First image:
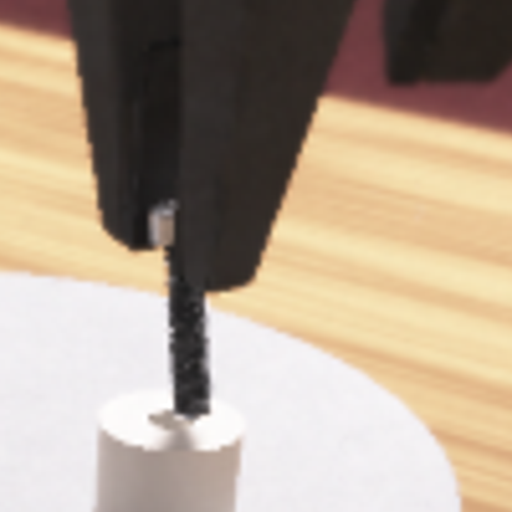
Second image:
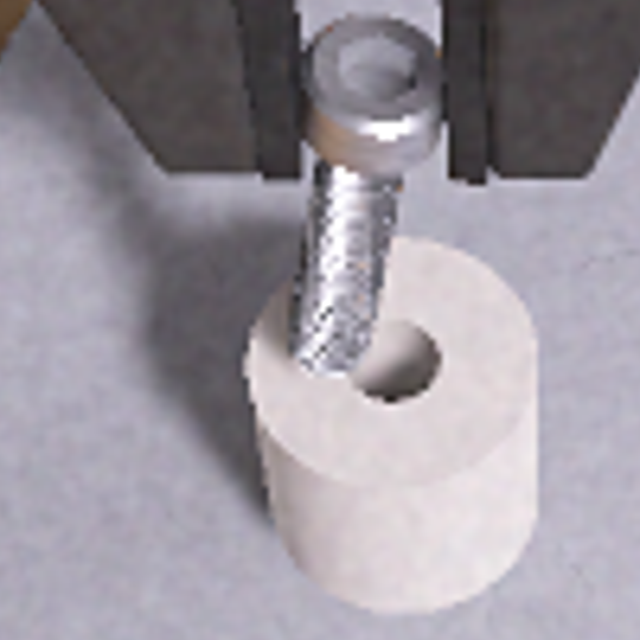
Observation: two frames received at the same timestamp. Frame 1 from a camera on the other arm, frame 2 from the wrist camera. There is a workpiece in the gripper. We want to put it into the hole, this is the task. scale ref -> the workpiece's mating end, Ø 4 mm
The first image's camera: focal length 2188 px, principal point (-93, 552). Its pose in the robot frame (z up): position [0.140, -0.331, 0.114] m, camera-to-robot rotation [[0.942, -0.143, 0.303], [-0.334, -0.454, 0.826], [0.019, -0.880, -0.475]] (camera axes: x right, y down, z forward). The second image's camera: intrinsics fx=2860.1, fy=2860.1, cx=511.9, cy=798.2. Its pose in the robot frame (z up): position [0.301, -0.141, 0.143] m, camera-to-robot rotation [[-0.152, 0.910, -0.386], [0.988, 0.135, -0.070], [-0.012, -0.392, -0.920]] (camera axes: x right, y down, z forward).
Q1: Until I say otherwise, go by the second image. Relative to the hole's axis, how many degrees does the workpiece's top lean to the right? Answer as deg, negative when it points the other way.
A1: 10
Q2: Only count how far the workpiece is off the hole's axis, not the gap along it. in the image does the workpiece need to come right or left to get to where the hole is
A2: right
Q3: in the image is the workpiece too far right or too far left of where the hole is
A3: too far left
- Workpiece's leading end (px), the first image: (192, 413)
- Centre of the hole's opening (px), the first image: (171, 420)
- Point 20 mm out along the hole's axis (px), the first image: (188, 222)
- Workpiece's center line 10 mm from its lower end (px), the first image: (187, 311)
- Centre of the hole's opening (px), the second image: (392, 360)
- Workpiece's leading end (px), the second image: (327, 343)
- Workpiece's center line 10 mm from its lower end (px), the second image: (351, 215)
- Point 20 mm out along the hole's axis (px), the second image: (368, 102)
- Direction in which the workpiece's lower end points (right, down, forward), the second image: [-0.16, 0.42, 0.89]
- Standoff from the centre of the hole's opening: 1.9 mm
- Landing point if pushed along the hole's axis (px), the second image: (330, 364)
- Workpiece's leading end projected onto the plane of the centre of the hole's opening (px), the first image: (191, 431)
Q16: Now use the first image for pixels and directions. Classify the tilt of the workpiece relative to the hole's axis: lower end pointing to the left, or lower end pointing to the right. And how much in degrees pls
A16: 7 degrees right
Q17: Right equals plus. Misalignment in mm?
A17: 1.9 mm
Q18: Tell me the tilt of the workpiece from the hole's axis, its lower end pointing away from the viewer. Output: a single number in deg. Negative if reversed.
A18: -7
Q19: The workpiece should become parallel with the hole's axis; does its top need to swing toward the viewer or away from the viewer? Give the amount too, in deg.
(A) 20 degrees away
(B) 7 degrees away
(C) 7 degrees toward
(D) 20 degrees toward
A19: C
